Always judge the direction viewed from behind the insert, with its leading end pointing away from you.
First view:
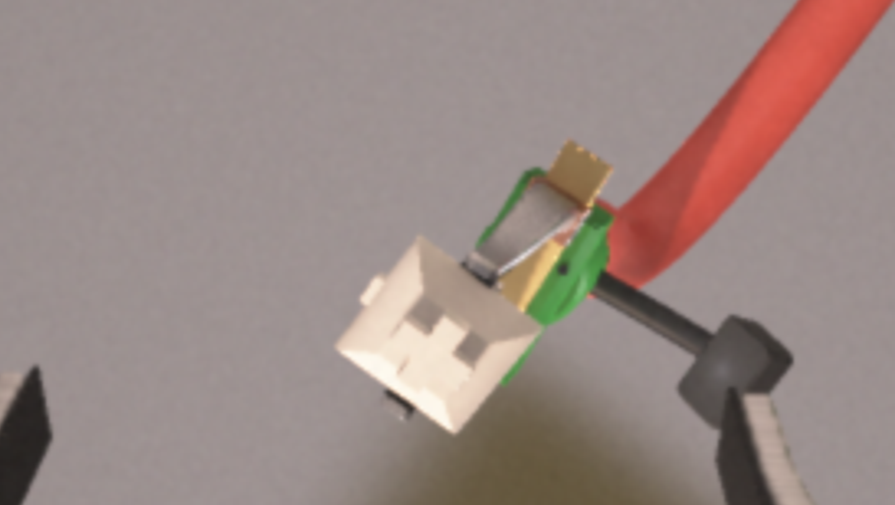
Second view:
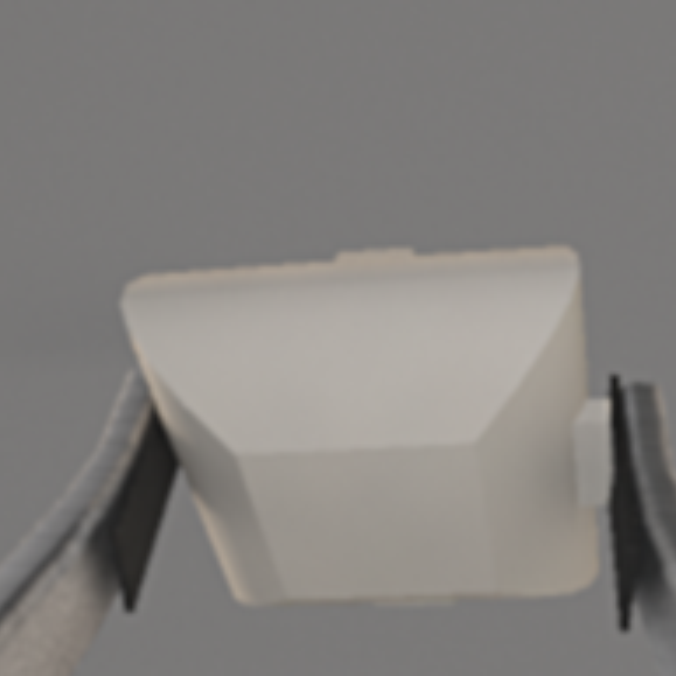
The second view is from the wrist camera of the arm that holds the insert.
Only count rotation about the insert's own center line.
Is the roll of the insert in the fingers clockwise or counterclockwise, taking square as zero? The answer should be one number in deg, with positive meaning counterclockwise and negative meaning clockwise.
7
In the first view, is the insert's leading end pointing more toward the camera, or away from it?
Toward
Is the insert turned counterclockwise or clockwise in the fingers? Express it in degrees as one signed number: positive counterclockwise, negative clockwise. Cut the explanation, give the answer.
7
